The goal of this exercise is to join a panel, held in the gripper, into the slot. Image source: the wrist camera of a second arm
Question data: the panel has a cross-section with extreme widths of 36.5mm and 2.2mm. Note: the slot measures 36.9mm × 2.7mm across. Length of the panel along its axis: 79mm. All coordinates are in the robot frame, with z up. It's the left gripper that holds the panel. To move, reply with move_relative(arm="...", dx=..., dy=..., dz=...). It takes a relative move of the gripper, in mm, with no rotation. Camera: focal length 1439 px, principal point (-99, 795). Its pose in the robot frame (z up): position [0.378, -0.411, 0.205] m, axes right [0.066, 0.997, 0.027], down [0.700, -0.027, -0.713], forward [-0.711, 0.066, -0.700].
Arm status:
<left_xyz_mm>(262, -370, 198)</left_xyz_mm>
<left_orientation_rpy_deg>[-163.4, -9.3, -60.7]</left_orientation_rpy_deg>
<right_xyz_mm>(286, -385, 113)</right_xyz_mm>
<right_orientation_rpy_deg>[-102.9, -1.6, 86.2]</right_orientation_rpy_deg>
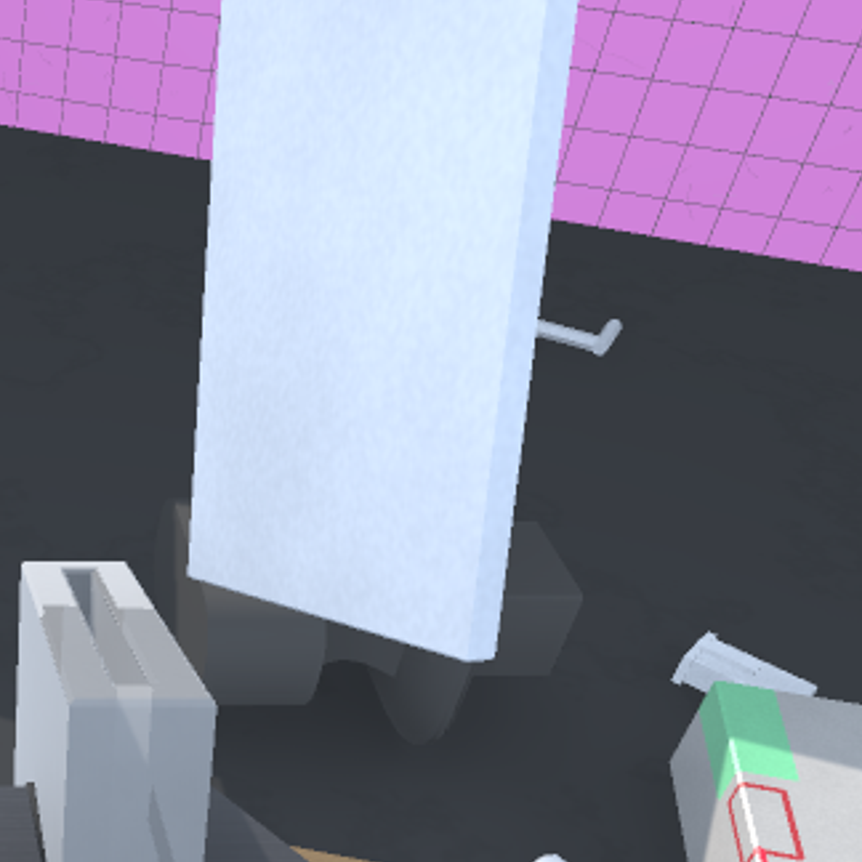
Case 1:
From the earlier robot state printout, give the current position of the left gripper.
(262, -370, 198)
